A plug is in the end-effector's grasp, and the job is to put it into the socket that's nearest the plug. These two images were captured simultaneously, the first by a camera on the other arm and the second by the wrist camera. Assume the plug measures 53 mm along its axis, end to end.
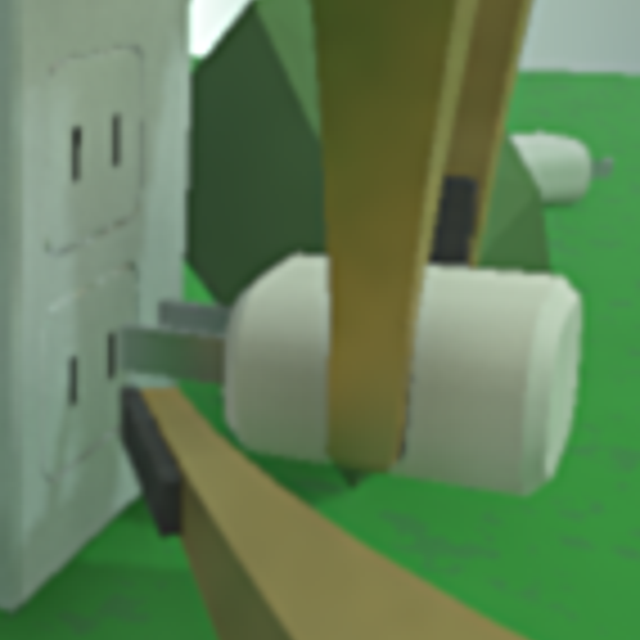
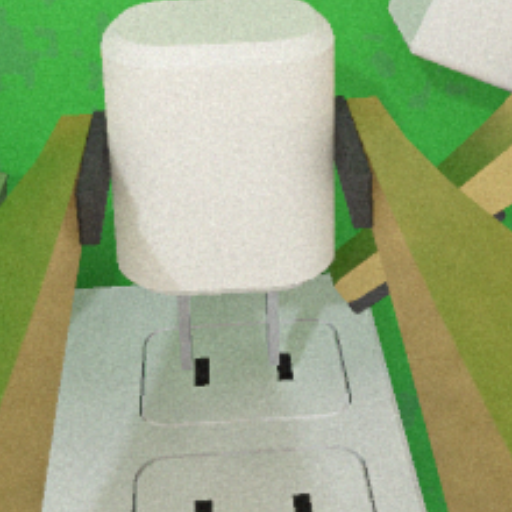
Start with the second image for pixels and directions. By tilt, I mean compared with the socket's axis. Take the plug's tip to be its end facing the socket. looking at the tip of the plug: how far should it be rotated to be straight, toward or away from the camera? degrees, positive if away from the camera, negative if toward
-2.2°
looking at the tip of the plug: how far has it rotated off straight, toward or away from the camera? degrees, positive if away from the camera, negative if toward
+2.2°
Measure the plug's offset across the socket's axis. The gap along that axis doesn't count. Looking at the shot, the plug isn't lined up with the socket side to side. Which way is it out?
Left
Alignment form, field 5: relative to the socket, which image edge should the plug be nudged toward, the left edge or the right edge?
Right edge
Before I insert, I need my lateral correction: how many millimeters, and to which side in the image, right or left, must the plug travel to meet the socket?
2 mm, right
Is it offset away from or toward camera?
Toward
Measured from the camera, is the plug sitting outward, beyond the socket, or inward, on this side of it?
Inward
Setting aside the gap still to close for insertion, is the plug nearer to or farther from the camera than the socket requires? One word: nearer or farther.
nearer
